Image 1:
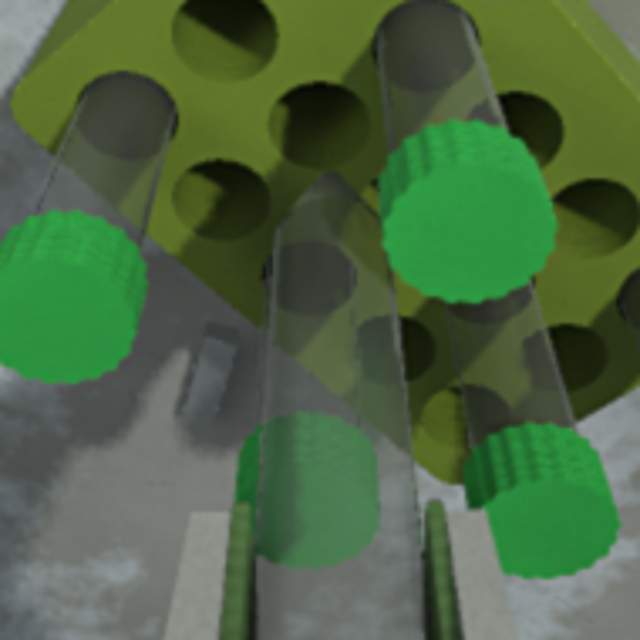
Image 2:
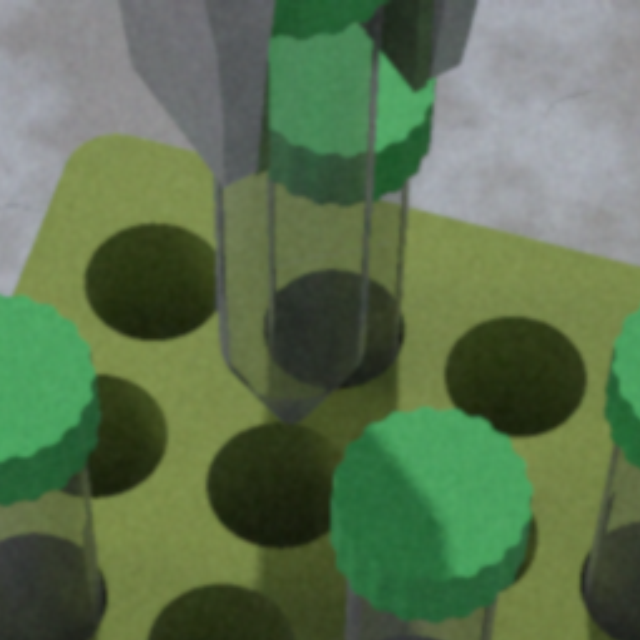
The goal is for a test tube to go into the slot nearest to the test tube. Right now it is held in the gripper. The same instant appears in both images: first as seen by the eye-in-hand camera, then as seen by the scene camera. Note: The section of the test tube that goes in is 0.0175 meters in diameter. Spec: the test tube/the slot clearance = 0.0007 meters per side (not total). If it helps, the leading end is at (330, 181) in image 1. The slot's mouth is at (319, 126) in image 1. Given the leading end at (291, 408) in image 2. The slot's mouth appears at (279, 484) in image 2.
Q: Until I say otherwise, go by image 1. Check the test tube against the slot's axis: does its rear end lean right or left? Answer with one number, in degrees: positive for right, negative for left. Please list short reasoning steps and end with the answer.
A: Leading end at (330, 181)
50 mm back along its center line: (336, 438)
If it were straight, that would be at (336, 438)
The difference has a component of 0.0 px right
At about 8.55 px/mm, that's 0.0 / 8.55 = 0.0 mm
Its rear end leans asin(0.0 / 50) = 0° that way
=> 0

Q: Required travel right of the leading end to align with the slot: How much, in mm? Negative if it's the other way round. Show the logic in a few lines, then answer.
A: Leading end at (330, 181), slot at (319, 126)
Gap along the axis ≈ 16.8 mm
Pushed straight in, it lands at (329, 126)
Its miss has a component of 9.7 px right
Scale that way ≈ 5.45 px/mm
Offset = 9.7 / 5.45 = 1.8 mm
=> -1.8
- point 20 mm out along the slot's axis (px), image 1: (319, 193)
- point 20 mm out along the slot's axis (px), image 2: (279, 400)
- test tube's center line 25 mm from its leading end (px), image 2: (292, 291)
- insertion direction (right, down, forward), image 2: [-0.02, 0.38, 0.93]
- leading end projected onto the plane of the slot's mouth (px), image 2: (290, 478)
